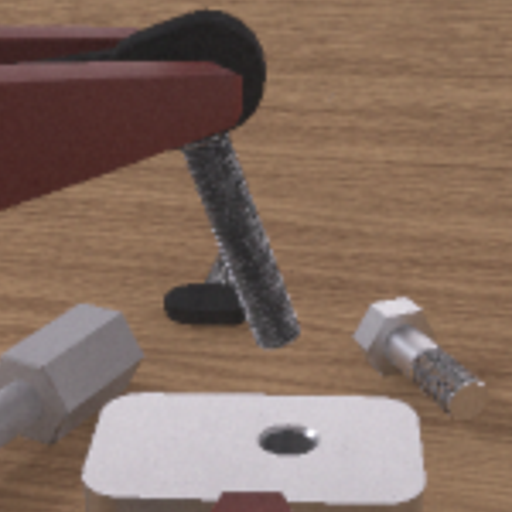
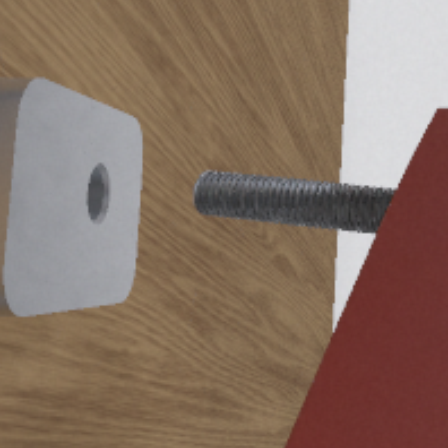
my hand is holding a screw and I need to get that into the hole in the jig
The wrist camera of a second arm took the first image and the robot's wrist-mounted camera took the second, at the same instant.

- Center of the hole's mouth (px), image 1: x=288, y=439
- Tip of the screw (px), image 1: x=279, y=337
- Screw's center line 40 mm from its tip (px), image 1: x=165, y=38
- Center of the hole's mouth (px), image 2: x=99, y=194
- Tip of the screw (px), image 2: x=204, y=192
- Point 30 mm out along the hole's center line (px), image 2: x=320, y=197
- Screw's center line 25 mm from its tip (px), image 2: x=377, y=210
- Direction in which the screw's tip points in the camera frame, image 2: [-0.92, -0.04, 0.39]
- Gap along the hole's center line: 14.8 mm
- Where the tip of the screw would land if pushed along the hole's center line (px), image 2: x=95, y=190
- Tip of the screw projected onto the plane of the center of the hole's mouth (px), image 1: x=278, y=438
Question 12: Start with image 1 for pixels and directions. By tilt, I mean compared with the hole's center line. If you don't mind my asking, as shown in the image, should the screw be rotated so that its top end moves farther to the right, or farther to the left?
Its top end should move 18.4° farther to the right.
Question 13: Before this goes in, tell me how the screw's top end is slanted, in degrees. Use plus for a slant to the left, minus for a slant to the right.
+18.4°
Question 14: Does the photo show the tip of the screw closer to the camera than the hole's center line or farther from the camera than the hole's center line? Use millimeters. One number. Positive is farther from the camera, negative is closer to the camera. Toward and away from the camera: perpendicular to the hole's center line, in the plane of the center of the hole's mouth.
+0.4
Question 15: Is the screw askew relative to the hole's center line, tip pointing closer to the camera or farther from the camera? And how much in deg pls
Farther, 5.1°
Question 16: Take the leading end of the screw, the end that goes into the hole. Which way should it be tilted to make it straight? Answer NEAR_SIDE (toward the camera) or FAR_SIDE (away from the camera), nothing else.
NEAR_SIDE
